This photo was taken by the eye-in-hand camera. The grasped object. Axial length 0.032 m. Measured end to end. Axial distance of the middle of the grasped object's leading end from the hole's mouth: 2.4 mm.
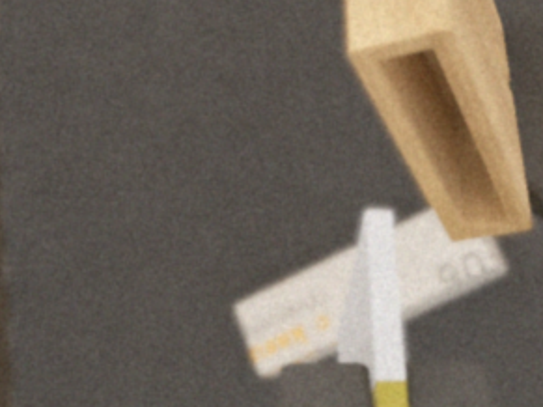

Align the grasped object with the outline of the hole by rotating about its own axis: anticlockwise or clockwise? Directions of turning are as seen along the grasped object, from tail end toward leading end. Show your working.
Across its leading end, its midline runs from (349, 276) to (373, 276)
Matched to the hole, that would run from (350, 278) to (373, 274)
So it's rolled about 24° clockwise
=> anticlockwise
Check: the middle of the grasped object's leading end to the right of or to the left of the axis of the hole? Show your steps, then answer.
Leading end at (361, 276), hole at (451, 151)
Gap along the axis ≈ 2.4 mm
Pushed straight in, it lands at (360, 252)
Its miss has a component of 97.7 px to the left
Scale that way ≈ 12.08 px/mm
Offset = 97.7 / 12.08 = 8.1 mm
=> left
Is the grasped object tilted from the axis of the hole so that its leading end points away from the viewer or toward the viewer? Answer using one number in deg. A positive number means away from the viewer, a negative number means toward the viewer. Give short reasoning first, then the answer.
Leading end at (361, 276)
10 mm back along its center line: (368, 385)
If it were straight, that would be at (367, 384)
The difference has a component of 0.6 px away from the viewer
At about 4.51 px/mm, that's 0.6 / 4.51 = 0.1 mm
Its tail end leans asin(0.1 / 10) = 1° that way, so its leading end points toward the viewer
=> -1
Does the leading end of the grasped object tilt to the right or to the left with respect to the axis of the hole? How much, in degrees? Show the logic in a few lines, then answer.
Leading end at (361, 276)
10 mm back along its center line: (368, 385)
If it were straight, that would be at (367, 384)
The difference has a component of 0.9 px to the right
At about 12.04 px/mm, that's 0.9 / 12.04 = 0.1 mm
Its tail end leans asin(0.1 / 10) = 1° that way, so its leading end points to the left
=> 1° left
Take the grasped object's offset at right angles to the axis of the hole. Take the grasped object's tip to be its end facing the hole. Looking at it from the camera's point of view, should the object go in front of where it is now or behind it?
front
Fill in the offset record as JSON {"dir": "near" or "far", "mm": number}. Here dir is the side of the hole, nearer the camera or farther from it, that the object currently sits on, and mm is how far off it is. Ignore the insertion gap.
{"dir": "far", "mm": 15.5}
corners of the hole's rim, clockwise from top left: (376, 60), (433, 47), (511, 223), (465, 231)
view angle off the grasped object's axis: 64°
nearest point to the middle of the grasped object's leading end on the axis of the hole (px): (454, 177)
